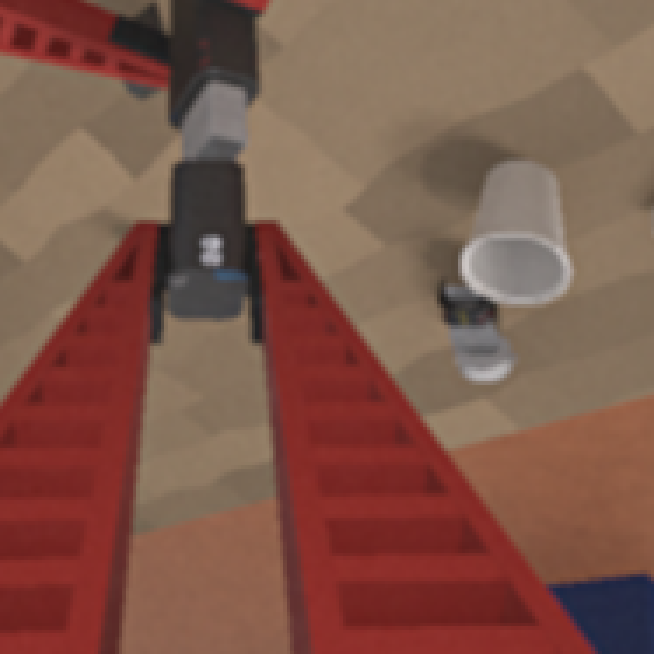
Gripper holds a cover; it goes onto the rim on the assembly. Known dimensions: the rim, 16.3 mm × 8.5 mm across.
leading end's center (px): (207, 188)
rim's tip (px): (214, 158)
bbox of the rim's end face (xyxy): [180, 132, 250, 182]
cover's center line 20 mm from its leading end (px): (206, 279)
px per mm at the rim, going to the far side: 2.7
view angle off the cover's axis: 58°
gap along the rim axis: 7.3 mm
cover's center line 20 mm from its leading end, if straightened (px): (208, 278)
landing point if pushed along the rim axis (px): (206, 158)
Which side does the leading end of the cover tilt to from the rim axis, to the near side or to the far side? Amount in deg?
near side, 1°
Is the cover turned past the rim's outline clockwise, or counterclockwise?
counterclockwise
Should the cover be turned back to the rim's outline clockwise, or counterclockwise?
clockwise
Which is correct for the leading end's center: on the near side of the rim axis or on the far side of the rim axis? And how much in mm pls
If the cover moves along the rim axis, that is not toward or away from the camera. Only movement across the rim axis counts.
near side, 0.2 mm
